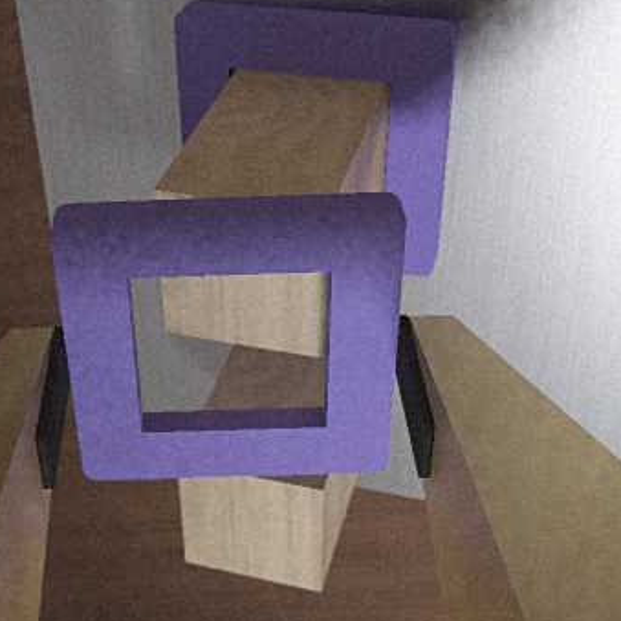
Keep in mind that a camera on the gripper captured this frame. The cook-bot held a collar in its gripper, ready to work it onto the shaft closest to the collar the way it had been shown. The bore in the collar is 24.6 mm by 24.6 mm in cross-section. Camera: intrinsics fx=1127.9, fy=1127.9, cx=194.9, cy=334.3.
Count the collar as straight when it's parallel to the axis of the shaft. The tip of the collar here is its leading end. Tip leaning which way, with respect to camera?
Away from the camera.
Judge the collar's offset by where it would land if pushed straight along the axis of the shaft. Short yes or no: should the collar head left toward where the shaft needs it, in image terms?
Yes
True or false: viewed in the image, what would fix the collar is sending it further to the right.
False
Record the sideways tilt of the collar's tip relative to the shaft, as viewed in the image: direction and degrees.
Left, 16°
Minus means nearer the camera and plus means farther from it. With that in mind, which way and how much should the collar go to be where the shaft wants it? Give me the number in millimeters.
-4.1 mm
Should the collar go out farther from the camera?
No
